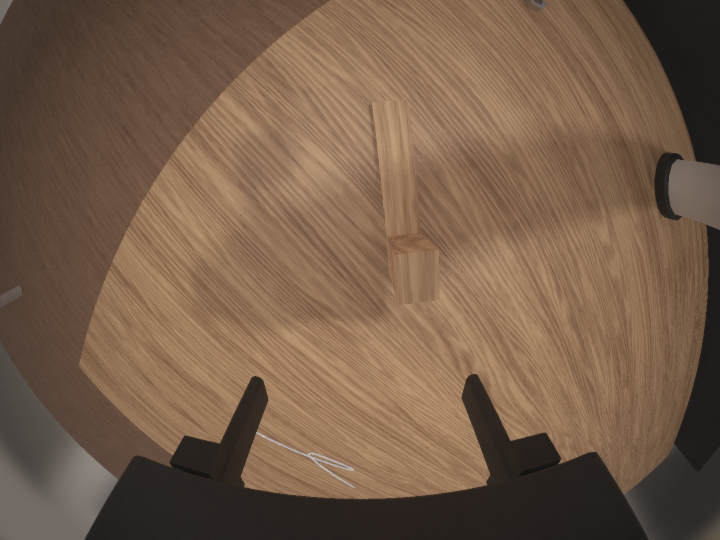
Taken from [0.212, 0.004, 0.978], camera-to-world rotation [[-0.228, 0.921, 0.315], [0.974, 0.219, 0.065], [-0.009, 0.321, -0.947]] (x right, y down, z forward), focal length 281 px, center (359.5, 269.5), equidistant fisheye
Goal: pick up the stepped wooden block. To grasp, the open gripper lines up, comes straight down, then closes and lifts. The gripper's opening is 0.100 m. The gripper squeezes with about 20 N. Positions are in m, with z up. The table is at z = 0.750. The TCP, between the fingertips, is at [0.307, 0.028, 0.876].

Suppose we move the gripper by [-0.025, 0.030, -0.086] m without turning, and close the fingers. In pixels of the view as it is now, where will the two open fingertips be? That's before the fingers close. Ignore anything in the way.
[343, 293] and [474, 290]

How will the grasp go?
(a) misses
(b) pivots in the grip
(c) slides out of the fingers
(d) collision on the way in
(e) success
e
